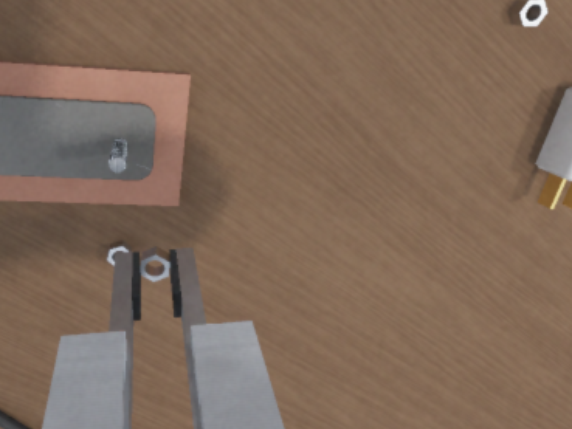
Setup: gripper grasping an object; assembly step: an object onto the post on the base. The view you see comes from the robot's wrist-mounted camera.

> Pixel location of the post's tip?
(117,165)
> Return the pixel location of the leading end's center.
(155,258)
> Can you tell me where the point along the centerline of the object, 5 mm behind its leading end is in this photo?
(154,268)
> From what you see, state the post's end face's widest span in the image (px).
17 px
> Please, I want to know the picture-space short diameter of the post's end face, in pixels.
15 px
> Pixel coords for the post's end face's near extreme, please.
(117,157)
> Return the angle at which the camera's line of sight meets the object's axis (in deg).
37°
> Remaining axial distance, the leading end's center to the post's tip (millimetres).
10.8 mm
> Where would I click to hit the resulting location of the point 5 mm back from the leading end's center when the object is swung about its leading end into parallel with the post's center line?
(155,268)
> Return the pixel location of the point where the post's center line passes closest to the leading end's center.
(115,178)
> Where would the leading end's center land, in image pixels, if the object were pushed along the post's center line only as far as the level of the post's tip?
(154,241)
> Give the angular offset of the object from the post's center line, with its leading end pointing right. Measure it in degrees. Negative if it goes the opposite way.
4
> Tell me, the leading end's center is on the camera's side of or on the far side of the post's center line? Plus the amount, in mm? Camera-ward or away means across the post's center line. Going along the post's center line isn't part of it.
far side, 30.3 mm
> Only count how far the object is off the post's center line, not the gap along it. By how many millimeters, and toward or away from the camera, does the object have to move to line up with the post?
30.3 mm toward the camera.
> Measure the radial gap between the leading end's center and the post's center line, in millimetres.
33.4 mm
